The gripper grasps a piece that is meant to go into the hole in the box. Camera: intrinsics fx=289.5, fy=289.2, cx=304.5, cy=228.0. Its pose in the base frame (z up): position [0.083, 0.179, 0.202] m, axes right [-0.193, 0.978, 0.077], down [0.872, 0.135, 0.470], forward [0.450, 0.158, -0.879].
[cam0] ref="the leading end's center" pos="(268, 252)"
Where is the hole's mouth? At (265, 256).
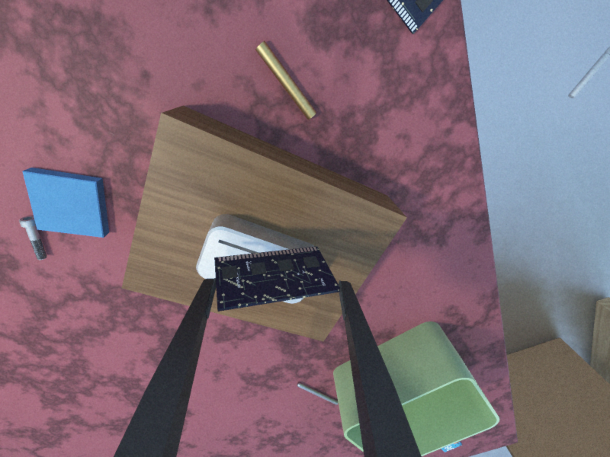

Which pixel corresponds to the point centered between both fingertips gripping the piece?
(278, 282)

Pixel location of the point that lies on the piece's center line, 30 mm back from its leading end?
(280, 290)

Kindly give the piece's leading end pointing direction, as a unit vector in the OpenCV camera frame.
[-0.29, -0.53, 0.80]

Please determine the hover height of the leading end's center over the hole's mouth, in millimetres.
10.3 mm

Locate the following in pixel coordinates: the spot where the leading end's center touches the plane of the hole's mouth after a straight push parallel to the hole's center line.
(268, 242)

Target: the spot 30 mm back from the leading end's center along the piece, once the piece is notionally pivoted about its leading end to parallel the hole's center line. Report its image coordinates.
(266, 288)

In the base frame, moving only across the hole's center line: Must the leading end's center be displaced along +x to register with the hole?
yes

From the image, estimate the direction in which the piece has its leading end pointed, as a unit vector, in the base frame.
[-0.05, -0.23, -0.97]

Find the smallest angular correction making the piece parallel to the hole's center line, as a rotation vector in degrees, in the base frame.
[13, -3, 0]

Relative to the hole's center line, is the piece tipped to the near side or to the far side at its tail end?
far side

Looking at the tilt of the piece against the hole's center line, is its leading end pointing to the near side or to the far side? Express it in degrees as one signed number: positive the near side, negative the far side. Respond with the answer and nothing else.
4.0

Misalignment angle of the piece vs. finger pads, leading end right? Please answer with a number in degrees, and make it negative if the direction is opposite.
-13.7

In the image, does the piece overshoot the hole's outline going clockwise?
No.

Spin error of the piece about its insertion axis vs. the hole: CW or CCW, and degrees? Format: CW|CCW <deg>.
CCW 20.7

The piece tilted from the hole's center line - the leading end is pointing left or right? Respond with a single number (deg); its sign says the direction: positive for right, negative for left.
-12.8

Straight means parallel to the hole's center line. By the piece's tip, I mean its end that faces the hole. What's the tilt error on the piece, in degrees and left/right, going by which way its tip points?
12.8° left

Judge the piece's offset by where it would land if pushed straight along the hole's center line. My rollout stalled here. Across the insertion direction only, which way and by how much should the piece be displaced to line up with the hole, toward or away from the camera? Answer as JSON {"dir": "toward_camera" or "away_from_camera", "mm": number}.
{"dir": "away_from_camera", "mm": 9.6}
